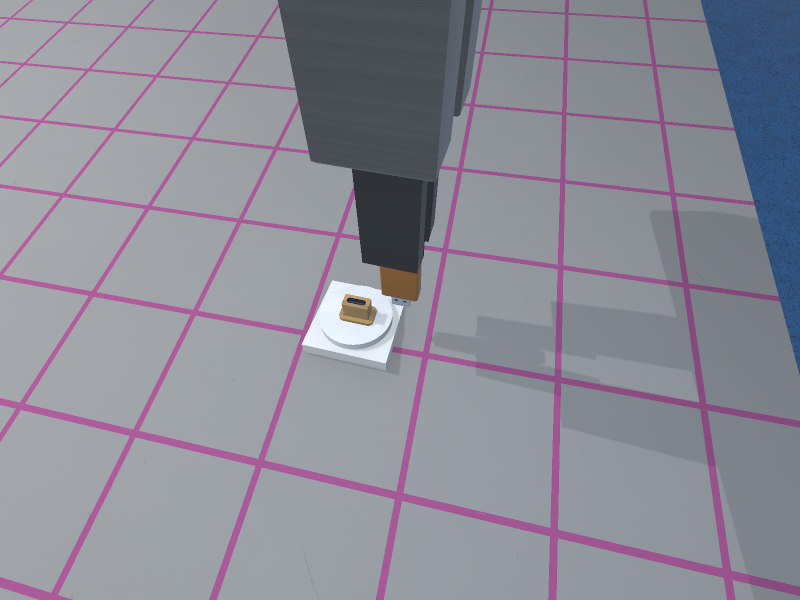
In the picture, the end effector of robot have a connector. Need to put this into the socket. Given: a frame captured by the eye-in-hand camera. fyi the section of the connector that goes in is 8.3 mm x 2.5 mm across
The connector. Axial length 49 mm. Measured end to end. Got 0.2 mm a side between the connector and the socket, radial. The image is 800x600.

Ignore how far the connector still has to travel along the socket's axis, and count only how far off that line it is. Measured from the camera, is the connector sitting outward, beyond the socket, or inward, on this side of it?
Inward
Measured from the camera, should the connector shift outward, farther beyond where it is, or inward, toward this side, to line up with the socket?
Outward
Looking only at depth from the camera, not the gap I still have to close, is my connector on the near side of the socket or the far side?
It's on the near side.
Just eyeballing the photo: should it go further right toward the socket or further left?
It should go further left.
